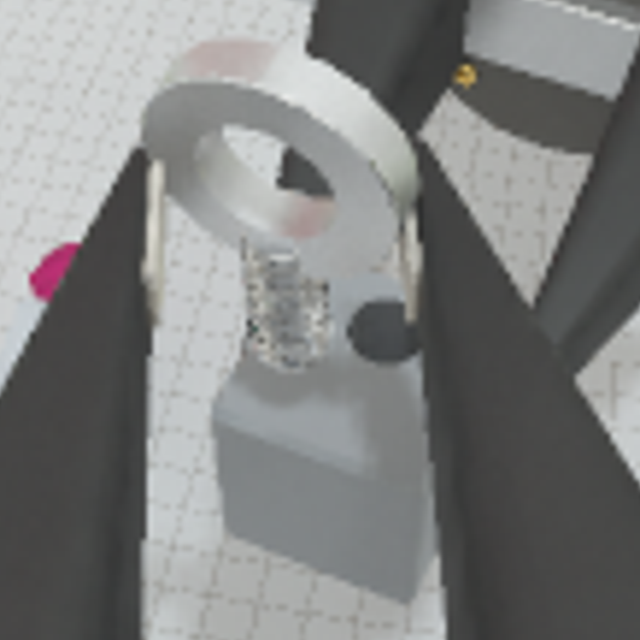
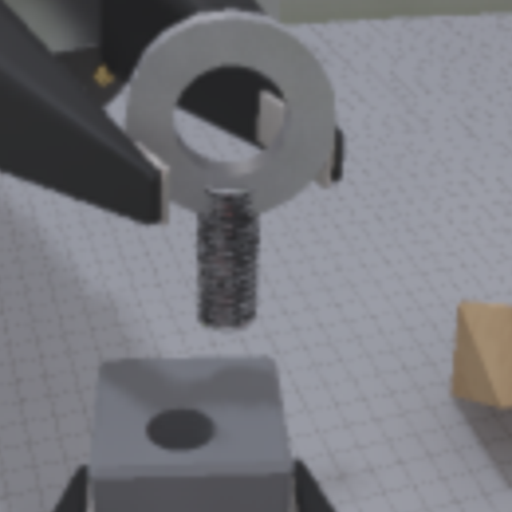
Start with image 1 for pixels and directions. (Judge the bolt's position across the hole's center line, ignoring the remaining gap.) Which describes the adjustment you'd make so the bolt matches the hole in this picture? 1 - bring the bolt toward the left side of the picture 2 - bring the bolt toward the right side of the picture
2

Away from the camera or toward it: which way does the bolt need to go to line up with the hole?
away

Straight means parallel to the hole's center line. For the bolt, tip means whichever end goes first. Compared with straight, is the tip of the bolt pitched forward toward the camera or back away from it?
The tip is pitched back away from the camera.

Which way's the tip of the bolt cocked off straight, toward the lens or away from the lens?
Away

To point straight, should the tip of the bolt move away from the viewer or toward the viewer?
toward

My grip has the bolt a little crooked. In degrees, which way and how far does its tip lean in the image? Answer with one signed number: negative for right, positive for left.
-2°

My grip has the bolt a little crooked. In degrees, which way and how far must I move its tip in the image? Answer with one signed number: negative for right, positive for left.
2°

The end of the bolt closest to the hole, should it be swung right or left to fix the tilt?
It should be swung left.
